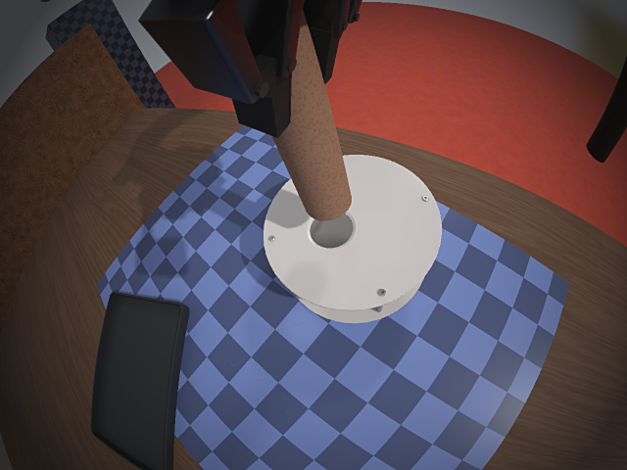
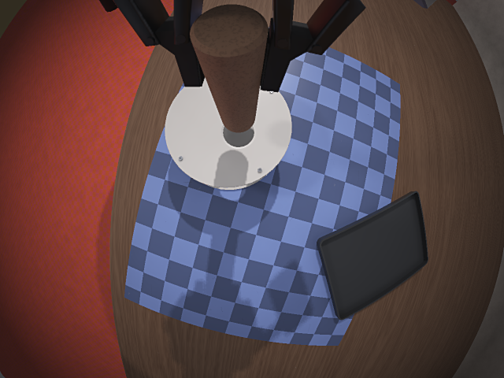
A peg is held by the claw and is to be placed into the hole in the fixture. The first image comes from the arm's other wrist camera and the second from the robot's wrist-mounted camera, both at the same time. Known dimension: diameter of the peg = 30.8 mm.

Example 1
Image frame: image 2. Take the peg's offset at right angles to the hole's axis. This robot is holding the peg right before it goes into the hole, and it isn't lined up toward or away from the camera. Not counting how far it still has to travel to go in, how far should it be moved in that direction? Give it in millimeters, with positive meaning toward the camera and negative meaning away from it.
+3.4 mm
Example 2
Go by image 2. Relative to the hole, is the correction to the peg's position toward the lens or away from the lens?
Toward the lens
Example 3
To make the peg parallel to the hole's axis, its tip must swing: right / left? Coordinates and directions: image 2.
Left
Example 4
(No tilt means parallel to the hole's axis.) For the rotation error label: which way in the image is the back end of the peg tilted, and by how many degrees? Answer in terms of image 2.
Left, 2°
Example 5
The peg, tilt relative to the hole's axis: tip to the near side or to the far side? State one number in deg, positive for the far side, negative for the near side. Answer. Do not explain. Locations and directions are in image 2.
4
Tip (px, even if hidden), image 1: (328, 203)
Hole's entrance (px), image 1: (331, 227)
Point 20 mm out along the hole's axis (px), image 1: (326, 213)
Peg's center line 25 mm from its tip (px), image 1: (319, 176)
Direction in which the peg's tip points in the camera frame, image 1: [0.25, 0.53, 0.81]
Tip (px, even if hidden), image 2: (238, 117)
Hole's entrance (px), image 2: (238, 131)
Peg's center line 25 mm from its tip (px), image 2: (237, 107)
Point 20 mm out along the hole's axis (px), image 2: (238, 125)
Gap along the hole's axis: 32.8 mm
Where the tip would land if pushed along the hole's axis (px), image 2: (238, 128)
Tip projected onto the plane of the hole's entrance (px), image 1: (335, 228)
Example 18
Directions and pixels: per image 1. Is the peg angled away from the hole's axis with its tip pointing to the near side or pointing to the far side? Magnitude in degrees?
4° to the near side
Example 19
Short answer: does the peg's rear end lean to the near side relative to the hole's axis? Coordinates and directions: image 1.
No
